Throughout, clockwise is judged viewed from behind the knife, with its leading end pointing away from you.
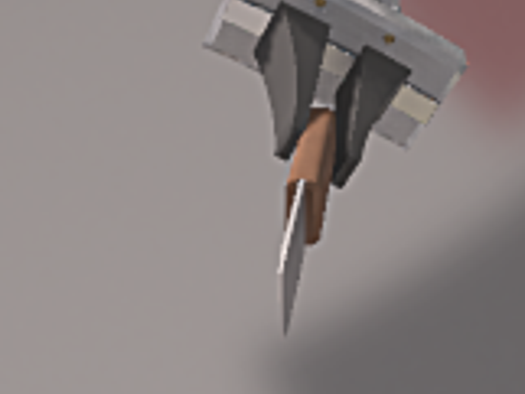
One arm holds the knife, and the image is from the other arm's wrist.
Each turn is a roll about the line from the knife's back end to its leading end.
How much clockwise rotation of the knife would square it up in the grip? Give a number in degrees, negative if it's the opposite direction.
-29
